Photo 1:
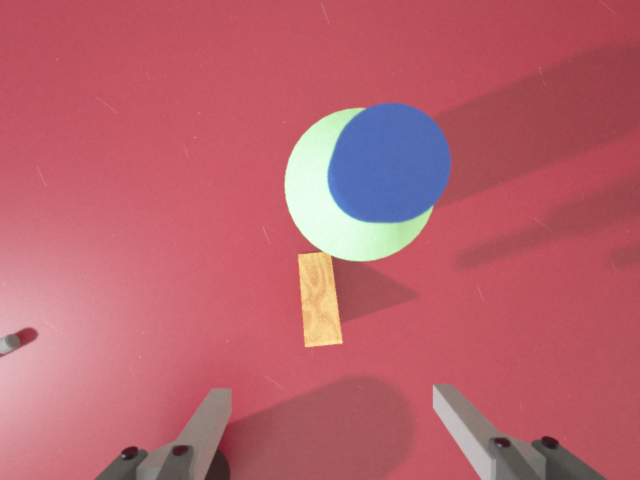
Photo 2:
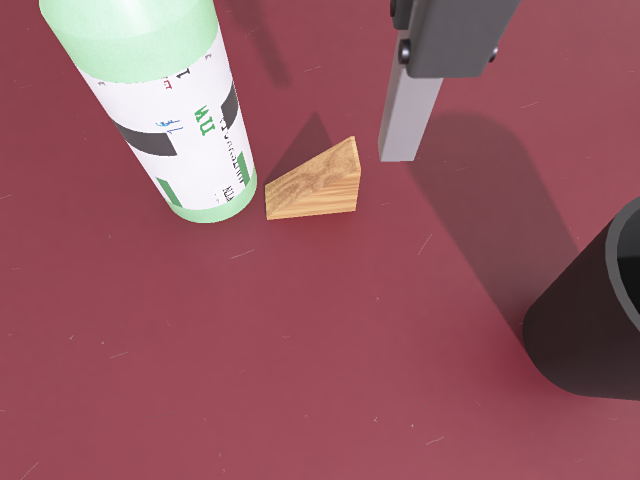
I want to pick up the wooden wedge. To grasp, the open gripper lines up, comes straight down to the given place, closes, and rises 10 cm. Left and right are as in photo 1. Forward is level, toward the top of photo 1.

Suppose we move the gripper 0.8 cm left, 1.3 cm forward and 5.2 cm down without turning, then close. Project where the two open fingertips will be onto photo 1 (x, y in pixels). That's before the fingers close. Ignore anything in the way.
(236, 334) and (388, 332)

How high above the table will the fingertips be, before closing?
4.3 cm

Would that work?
No.
